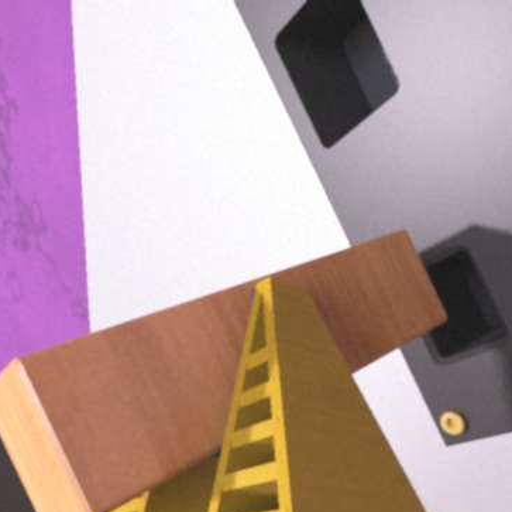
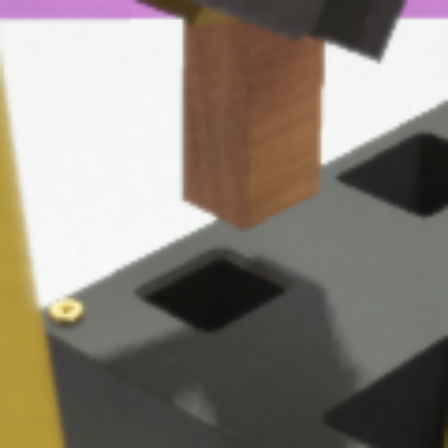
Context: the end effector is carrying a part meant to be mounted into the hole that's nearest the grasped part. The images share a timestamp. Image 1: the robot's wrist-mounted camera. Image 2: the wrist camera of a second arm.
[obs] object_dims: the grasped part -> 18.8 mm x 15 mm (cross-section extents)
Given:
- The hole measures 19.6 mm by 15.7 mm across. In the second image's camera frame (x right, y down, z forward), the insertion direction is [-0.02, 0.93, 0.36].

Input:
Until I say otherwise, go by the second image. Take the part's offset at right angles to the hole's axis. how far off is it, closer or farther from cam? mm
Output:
farther, 6 mm

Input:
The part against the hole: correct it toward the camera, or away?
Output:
toward the camera

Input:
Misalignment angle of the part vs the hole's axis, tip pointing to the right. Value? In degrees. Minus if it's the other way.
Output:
0
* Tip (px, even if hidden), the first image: (396, 289)
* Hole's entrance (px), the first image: (449, 308)
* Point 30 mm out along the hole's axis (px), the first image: (369, 353)
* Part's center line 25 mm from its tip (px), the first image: (316, 325)
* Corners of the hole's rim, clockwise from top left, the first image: (400, 280), (462, 249), (504, 338), (438, 361)
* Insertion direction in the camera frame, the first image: [0.69, -0.34, 0.64]
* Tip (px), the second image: (249, 197)
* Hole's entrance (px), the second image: (214, 288)
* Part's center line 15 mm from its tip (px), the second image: (252, 116)
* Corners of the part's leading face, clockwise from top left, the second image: (181, 200), (255, 165), (317, 193), (244, 231)
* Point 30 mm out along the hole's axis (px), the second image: (217, 127)
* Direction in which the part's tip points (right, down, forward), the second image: [-0.02, 0.93, 0.36]
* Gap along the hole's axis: 14 mm
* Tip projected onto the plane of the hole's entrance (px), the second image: (248, 269)
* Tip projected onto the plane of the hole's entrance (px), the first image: (432, 272)
